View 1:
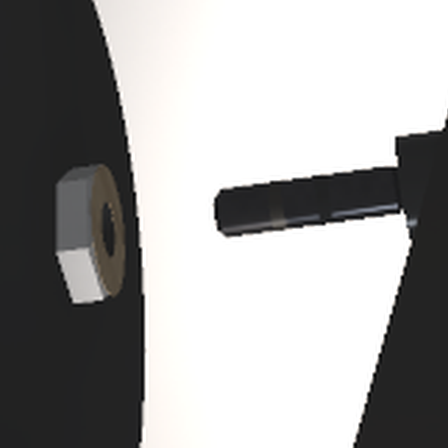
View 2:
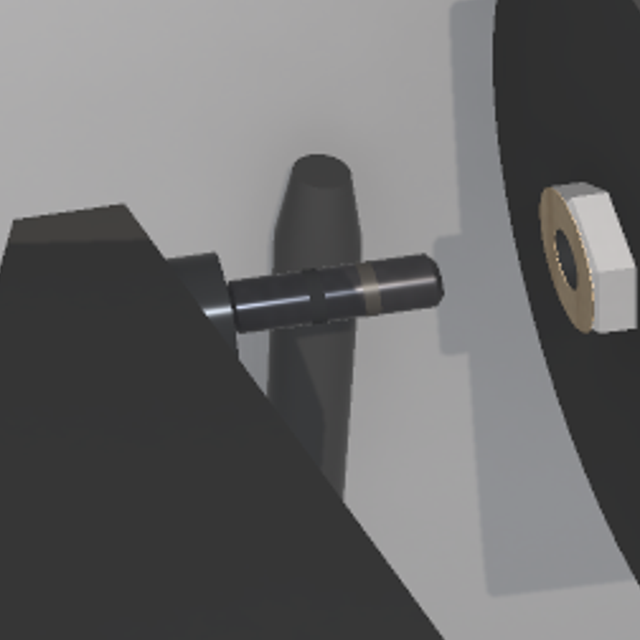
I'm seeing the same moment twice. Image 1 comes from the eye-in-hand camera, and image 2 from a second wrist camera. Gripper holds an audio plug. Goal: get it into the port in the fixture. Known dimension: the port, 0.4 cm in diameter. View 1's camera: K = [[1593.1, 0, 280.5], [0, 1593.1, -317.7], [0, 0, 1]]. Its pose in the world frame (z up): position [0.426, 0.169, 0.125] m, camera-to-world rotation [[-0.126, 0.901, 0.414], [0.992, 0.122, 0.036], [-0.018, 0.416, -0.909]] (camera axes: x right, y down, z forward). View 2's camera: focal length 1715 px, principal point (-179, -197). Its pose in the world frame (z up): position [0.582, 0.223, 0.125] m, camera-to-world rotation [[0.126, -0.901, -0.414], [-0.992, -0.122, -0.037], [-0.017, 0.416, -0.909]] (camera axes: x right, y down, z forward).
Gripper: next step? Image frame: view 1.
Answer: It's lined up and straight, so slide it straight in.
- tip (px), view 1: (217, 214)
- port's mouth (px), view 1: (108, 229)
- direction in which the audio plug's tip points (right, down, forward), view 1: [-0.98, 0.17, 0.10]
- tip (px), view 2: (438, 279)
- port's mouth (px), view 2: (566, 259)
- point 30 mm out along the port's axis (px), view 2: (112, 322)
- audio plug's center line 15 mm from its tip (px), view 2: (211, 310)
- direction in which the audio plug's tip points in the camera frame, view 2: [0.98, -0.17, -0.09]
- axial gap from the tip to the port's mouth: 8.4 mm
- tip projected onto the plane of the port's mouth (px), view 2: (567, 261)
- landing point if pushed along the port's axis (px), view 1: (107, 229)
